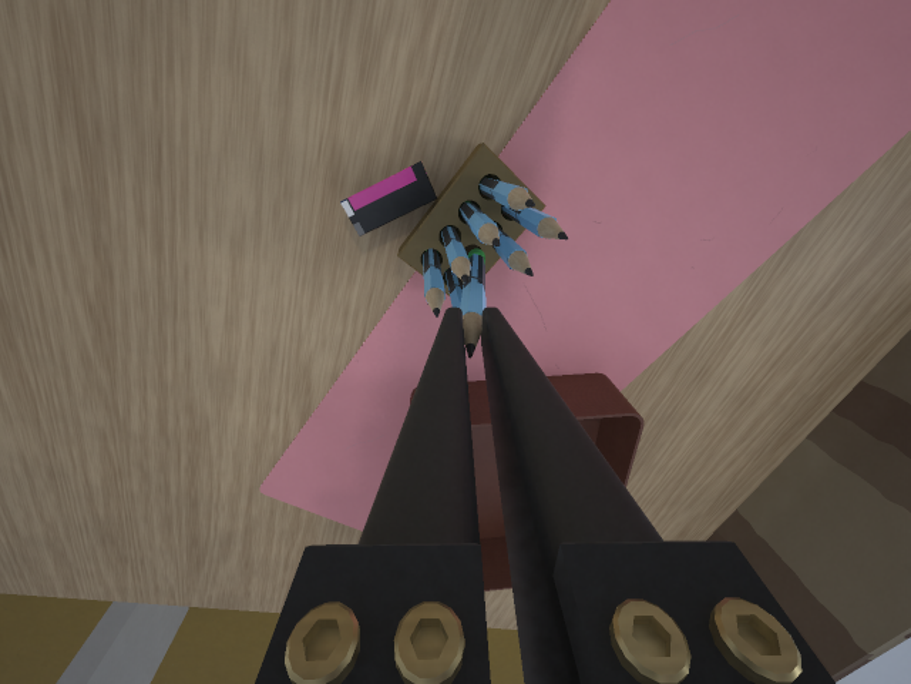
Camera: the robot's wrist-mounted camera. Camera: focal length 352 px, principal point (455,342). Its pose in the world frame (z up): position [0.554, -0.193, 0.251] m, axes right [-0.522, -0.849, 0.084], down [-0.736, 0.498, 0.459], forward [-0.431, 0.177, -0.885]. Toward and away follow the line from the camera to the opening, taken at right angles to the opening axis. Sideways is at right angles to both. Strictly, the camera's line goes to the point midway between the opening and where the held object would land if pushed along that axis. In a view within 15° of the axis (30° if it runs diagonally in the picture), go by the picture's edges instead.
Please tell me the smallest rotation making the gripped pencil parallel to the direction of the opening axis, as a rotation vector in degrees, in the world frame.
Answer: [8, -4, 0]
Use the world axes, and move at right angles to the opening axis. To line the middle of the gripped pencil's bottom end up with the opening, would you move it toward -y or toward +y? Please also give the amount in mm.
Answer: +y, 2.0 mm
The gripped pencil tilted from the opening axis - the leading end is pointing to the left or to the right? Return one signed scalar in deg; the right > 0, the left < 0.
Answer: +8
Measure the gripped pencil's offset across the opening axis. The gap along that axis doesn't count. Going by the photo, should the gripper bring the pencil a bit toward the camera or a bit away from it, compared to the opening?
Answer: A bit away from the camera, 3.6 mm.
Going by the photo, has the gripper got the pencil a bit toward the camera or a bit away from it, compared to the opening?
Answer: A bit toward the camera, 3.6 mm.
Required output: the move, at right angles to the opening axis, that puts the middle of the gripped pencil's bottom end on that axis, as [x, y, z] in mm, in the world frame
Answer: [-3.5, 2.0, 0.0]
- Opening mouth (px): (472,255)
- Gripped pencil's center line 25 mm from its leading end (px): (475,269)
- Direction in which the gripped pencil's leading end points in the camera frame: [0.07, -0.48, 0.88]
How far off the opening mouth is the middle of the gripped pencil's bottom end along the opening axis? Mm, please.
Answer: Can't tell exactly from this far: about 5 to 30 mm. A closer look would settle it.
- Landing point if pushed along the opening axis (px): (472,249)
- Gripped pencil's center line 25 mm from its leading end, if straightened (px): (482,268)
